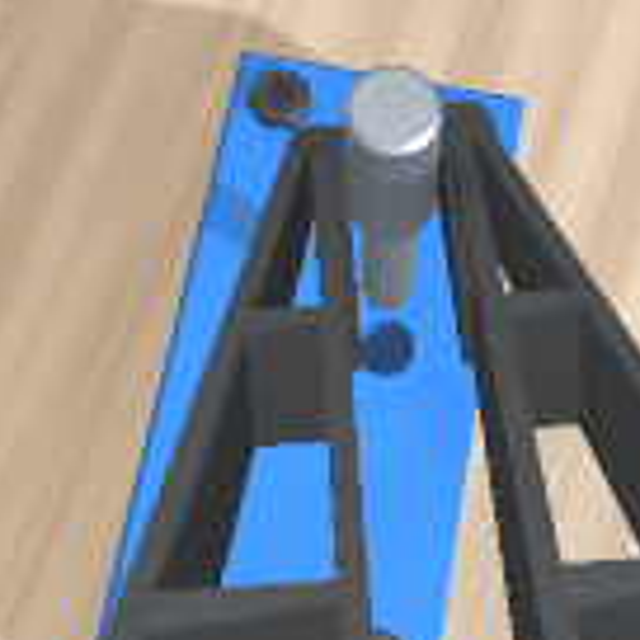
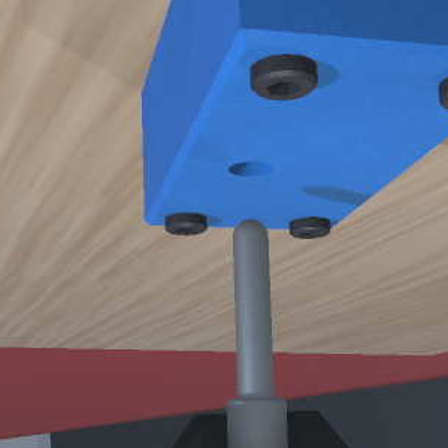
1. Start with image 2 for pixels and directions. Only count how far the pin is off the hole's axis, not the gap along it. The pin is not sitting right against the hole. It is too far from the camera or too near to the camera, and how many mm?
Too far from the camera, by 3.1 mm.
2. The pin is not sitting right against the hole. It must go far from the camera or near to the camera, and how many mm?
Near to the camera, by 3.1 mm.
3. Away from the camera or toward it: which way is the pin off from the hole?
away
